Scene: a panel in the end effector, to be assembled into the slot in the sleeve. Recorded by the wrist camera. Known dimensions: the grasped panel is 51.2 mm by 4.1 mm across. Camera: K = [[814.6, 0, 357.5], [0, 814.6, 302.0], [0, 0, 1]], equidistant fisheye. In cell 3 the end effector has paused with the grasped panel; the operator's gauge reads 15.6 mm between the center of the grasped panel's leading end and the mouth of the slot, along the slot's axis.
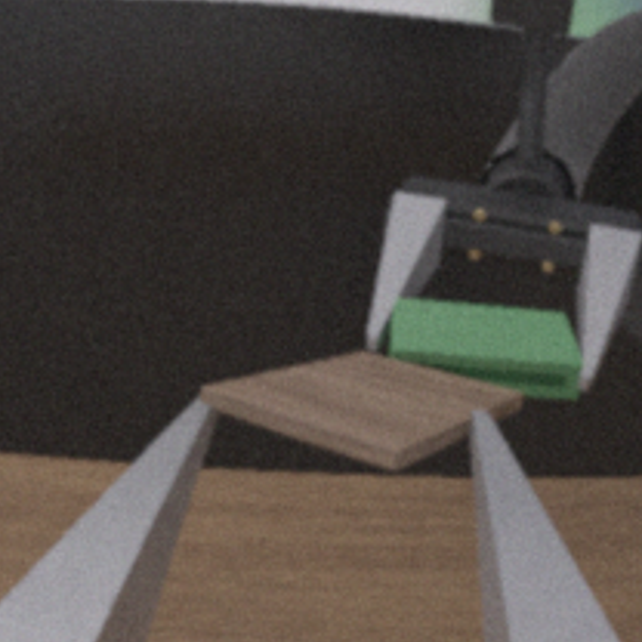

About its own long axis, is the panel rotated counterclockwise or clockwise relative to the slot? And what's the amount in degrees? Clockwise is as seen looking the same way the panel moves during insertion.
counterclockwise, 2 degrees
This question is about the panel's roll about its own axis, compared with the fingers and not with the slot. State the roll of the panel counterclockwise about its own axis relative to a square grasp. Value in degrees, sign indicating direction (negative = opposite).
-5
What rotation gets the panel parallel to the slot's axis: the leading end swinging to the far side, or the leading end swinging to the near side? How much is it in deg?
near side, 23 degrees
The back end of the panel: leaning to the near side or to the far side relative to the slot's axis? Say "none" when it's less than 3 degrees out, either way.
near side
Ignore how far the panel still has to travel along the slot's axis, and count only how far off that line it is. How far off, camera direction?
9.6 mm too close to the camera.
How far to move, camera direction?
9.6 mm away from the camera.
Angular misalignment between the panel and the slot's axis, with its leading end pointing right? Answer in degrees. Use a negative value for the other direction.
25
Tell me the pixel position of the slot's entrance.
[486, 375]
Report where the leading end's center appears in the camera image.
[438, 378]
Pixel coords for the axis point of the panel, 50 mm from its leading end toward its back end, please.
[343, 409]
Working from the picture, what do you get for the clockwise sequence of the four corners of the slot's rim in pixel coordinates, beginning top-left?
[403, 361], [569, 375], [567, 388], [401, 374]
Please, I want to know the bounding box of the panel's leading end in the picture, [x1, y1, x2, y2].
[361, 351, 523, 407]
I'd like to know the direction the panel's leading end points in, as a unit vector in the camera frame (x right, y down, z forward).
[0.52, -0.06, 0.85]
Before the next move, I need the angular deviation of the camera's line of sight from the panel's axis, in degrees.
27 degrees
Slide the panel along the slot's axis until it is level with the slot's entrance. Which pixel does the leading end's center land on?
[437, 353]
